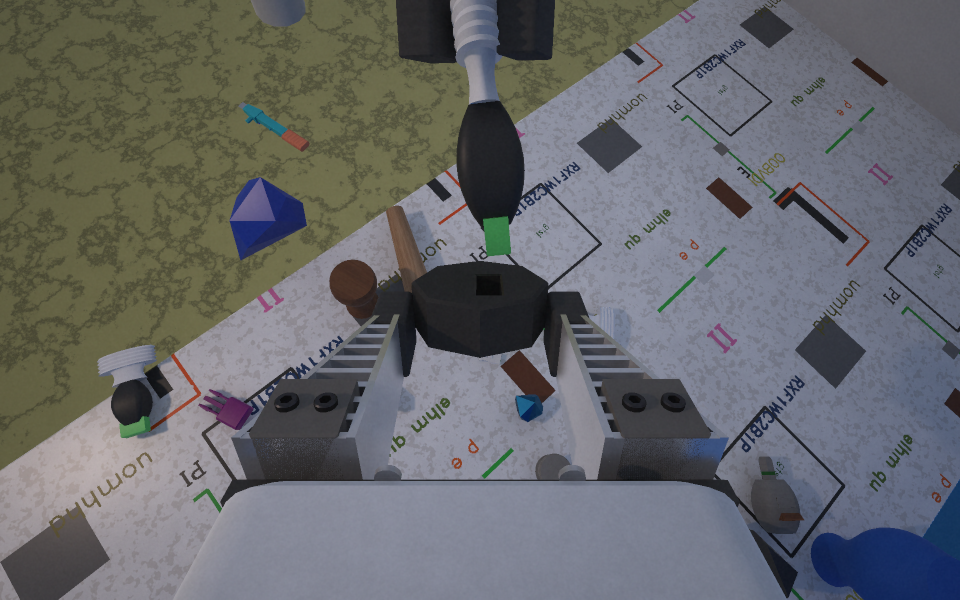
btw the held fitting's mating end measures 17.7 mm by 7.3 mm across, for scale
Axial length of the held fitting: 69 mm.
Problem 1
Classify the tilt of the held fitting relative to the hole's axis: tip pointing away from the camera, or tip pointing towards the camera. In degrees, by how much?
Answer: Towards, 4 deg
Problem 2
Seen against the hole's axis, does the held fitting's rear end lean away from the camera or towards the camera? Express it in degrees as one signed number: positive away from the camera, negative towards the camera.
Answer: +4
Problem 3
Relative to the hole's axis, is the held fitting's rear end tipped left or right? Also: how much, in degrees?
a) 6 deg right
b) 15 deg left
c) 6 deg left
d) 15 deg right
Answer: c
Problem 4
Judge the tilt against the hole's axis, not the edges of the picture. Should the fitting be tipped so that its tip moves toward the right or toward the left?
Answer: Its tip should move toward the left.
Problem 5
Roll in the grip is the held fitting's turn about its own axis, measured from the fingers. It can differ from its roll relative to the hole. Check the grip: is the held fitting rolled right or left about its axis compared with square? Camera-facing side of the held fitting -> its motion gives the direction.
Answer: Right
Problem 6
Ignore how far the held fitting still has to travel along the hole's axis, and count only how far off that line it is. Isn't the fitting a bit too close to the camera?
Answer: No
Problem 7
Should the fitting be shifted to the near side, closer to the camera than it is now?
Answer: Yes
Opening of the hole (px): (488, 283)
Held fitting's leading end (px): (498, 249)
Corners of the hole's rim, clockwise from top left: (476, 274), (499, 274), (502, 294), (476, 294)
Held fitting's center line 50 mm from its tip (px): (481, 77)
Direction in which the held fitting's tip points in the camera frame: [0.11, 0.94, 0.31]
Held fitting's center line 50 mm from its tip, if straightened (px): (500, 74)
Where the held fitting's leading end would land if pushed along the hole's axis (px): (497, 279)
